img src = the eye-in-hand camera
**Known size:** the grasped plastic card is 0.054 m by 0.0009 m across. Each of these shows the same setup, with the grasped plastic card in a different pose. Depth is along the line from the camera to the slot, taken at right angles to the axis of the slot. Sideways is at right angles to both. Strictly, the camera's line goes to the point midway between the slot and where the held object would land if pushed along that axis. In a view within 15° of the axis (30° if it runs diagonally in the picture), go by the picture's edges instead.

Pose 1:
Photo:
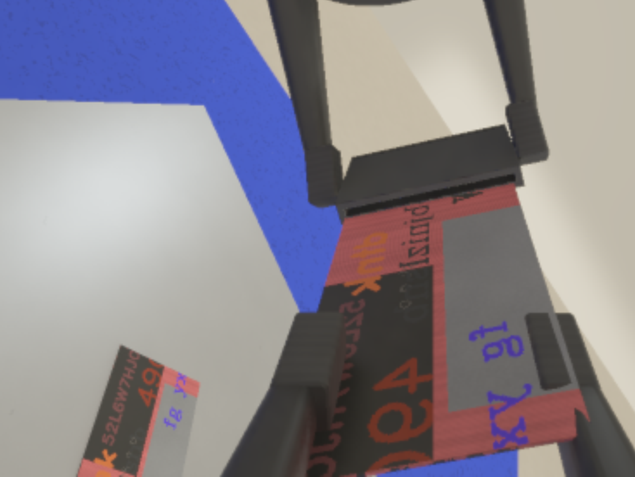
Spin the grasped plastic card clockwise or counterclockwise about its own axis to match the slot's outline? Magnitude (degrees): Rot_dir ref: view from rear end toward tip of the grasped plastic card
0 degrees
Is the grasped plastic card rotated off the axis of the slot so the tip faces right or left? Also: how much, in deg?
0 degrees
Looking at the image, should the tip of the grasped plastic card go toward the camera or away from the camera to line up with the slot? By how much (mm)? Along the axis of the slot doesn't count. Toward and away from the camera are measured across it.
0 mm
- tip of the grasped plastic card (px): [428, 202]

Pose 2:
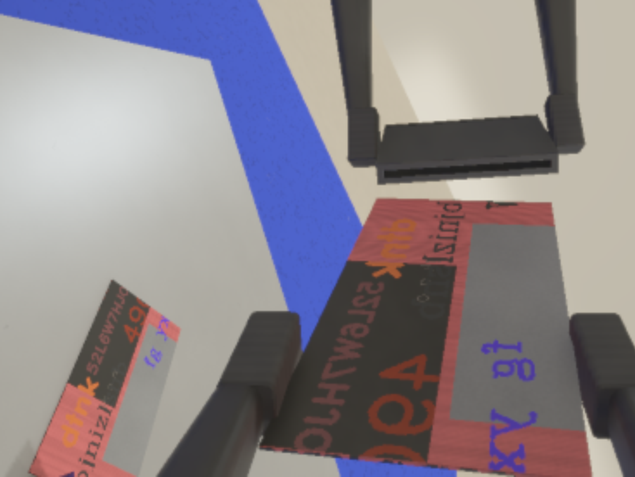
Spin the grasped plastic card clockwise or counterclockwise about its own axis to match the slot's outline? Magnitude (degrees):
counterclockwise, 2 degrees
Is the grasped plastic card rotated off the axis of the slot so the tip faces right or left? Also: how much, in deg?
right, 8 degrees
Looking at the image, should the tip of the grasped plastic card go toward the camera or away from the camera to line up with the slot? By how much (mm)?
toward, 4 mm
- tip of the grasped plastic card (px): [462, 201]

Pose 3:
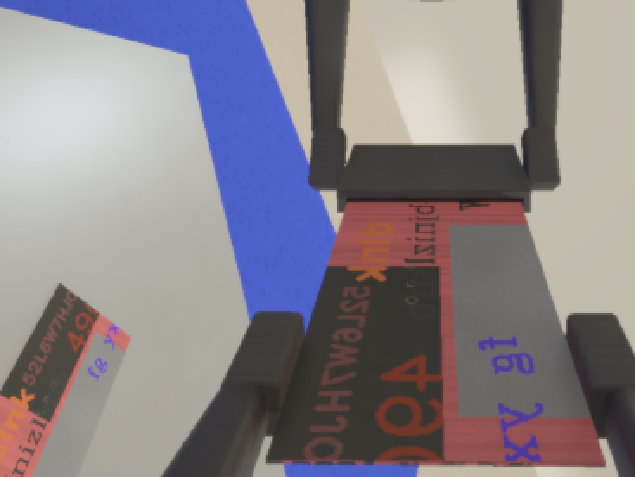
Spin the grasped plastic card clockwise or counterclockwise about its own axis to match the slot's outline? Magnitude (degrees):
0 degrees
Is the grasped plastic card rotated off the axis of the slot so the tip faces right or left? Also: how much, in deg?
0 degrees
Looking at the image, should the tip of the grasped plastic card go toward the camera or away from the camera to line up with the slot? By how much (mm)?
0 mm
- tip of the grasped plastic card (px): [433, 203]

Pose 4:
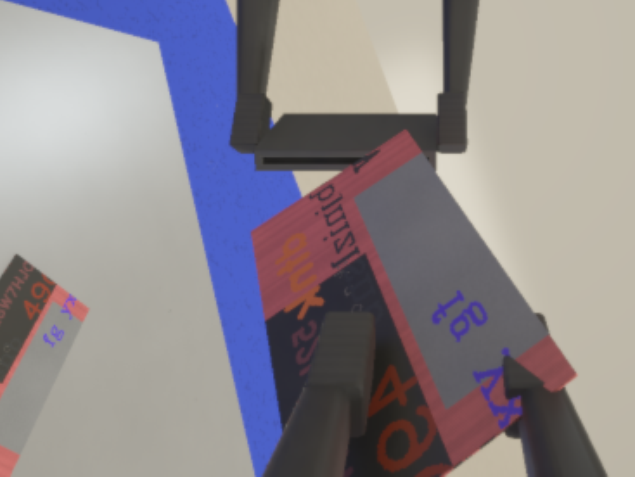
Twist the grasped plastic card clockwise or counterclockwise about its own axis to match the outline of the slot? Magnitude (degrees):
clockwise, 28 degrees
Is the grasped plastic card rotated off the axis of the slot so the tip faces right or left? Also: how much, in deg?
left, 25 degrees
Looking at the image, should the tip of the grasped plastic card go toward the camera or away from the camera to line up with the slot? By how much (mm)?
away, 1 mm
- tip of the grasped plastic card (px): [330, 179]

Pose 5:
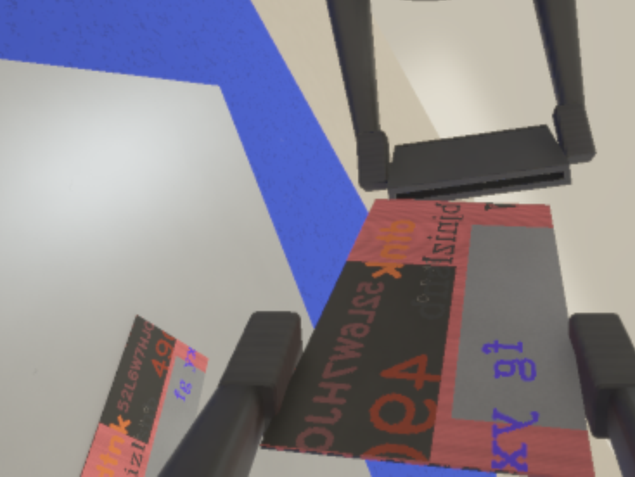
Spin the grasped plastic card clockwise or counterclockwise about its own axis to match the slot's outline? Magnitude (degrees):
counterclockwise, 7 degrees
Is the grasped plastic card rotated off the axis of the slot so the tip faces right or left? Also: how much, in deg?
right, 7 degrees
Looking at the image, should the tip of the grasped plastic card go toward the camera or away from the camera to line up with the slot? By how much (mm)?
away, 1 mm
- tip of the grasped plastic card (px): [460, 202]
